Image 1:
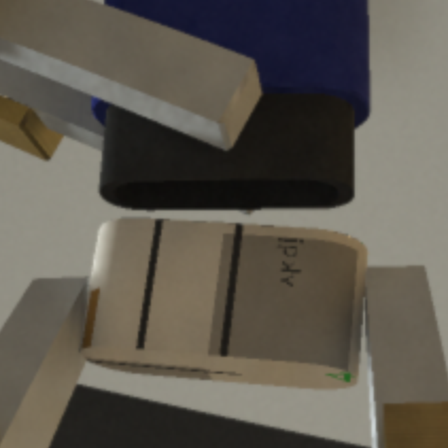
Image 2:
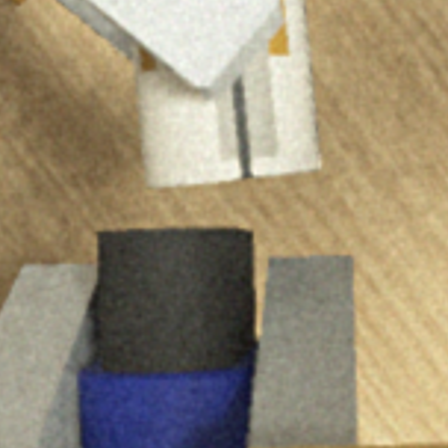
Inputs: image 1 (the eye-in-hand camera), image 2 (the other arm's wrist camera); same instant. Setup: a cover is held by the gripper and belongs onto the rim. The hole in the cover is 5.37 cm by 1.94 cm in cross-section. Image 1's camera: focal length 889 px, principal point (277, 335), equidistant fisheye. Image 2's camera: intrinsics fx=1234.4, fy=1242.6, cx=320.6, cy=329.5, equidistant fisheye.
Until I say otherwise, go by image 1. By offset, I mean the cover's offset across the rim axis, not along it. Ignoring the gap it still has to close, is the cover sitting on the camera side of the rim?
No

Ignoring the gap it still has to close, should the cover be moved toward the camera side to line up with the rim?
Yes

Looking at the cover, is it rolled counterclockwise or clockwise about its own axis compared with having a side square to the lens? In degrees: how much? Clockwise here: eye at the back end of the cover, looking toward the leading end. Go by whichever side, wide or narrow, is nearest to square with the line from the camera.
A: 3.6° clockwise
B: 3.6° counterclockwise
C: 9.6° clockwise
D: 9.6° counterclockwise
D

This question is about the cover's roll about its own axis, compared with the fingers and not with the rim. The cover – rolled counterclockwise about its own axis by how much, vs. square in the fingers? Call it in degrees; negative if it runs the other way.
-0.3

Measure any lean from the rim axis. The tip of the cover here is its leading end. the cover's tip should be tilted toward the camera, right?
yes

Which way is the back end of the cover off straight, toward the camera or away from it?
Toward the camera, by 3.2°.

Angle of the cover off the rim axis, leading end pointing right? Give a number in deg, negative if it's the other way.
+4.6

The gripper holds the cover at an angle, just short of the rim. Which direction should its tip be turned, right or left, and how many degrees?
Left, 4.6 degrees

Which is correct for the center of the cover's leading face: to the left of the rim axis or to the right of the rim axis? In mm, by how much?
right, 1.9 mm

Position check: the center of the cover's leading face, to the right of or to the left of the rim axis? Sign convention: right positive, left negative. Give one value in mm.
+1.9
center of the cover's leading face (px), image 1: (232, 243)
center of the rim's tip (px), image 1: (225, 194)
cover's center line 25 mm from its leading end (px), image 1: (217, 357)
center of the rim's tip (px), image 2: (182, 230)
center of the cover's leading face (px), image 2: (242, 177)
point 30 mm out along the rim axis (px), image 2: (177, 30)
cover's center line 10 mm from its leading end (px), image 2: (235, 110)
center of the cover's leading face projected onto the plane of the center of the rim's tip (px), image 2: (243, 228)
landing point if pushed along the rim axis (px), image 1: (233, 209)

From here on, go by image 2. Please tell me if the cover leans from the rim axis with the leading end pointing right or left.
right

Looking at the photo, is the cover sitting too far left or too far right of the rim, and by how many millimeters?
Too far right, 9.1 mm

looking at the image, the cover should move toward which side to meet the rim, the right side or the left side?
the left side
